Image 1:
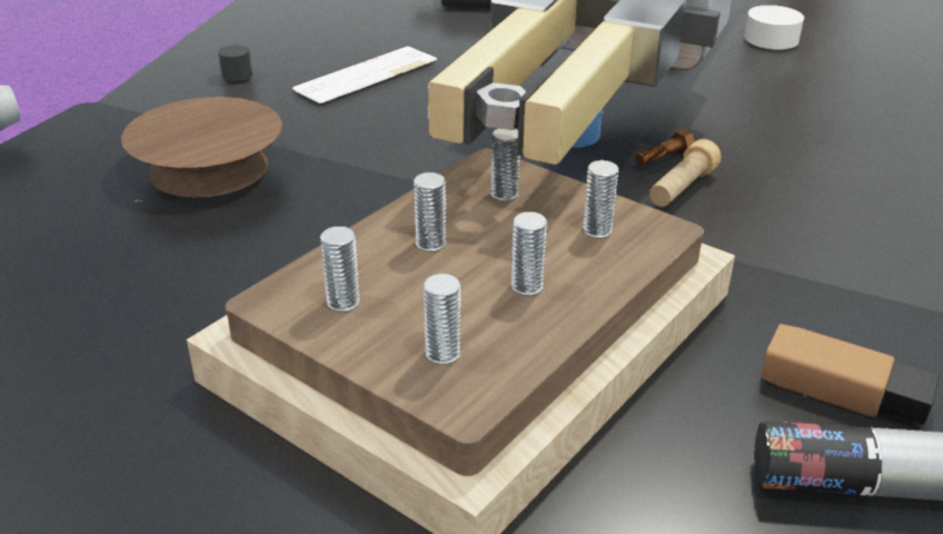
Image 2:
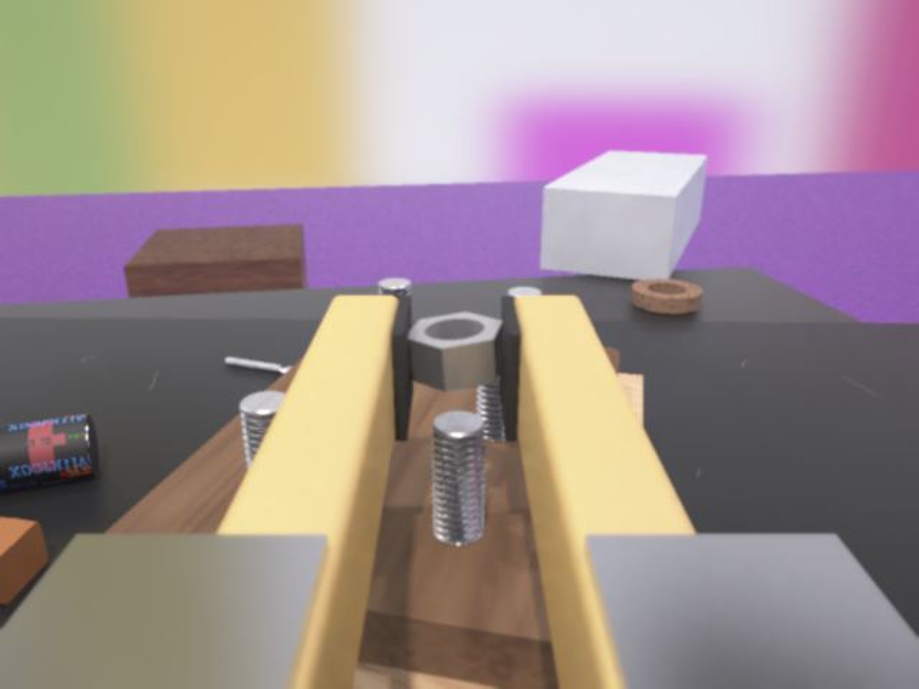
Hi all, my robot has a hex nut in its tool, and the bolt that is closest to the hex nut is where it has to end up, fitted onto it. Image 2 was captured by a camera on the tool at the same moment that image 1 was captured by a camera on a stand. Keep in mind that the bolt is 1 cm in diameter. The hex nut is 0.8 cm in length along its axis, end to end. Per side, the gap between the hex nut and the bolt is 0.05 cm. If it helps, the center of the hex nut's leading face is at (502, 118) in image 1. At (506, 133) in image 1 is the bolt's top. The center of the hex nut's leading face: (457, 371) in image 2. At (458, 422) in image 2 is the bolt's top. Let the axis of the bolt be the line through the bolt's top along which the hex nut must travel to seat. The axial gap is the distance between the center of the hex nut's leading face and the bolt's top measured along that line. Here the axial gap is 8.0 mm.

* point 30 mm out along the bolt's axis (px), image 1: (509, 50)
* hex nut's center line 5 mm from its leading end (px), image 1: (503, 104)
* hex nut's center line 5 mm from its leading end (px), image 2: (455, 346)
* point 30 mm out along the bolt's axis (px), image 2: (458, 263)
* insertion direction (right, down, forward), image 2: [0.00, 0.92, 0.39]
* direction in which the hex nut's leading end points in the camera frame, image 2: [0.07, 0.92, 0.39]
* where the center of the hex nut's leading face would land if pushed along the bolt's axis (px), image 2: (457, 410)
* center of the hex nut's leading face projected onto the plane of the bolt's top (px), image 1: (501, 139)
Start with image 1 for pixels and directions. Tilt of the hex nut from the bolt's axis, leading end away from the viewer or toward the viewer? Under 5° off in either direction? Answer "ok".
ok
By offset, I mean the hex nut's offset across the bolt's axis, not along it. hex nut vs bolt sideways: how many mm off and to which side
2 mm, left
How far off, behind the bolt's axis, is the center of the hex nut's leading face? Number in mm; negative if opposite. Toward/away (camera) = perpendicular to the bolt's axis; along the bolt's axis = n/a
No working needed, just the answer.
-5
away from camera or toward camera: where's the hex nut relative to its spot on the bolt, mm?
toward camera, 5 mm
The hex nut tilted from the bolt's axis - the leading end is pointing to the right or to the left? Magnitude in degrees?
left, 4°
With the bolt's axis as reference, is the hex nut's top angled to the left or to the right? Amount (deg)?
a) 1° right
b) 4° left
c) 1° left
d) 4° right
d
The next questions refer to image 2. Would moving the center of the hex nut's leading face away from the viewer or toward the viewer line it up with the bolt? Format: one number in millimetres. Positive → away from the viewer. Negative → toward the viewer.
-5
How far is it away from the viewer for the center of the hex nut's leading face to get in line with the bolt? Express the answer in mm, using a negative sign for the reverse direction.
-5
